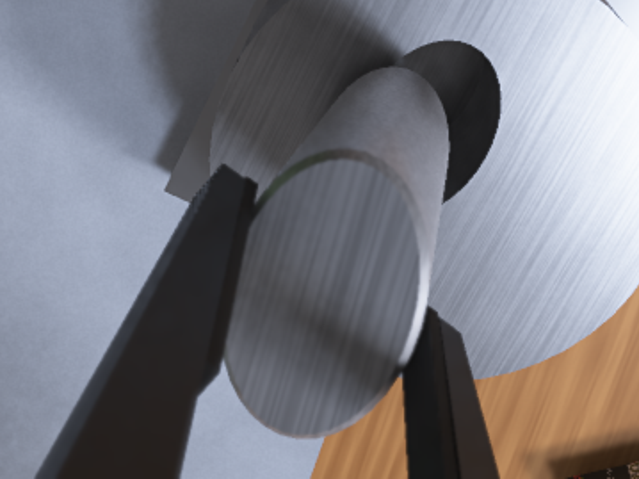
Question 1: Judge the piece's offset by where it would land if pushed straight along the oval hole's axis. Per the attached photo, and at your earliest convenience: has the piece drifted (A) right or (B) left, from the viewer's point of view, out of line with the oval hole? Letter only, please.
B
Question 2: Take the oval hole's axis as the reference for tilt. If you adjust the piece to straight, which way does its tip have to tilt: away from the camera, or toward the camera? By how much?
Toward the camera, 10.4 degrees
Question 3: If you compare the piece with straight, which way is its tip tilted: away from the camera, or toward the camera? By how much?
Away from the camera, 10.4 degrees
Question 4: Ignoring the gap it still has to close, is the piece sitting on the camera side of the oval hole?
No
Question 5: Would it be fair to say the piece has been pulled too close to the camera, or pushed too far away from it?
pushed
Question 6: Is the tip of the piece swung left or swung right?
It's swung right.
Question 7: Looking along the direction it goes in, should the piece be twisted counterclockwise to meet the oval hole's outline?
No.
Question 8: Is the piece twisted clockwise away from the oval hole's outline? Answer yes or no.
No
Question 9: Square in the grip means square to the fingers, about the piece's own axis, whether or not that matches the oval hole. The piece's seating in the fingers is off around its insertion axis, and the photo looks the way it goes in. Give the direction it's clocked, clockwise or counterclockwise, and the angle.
counterclockwise, 22.8°
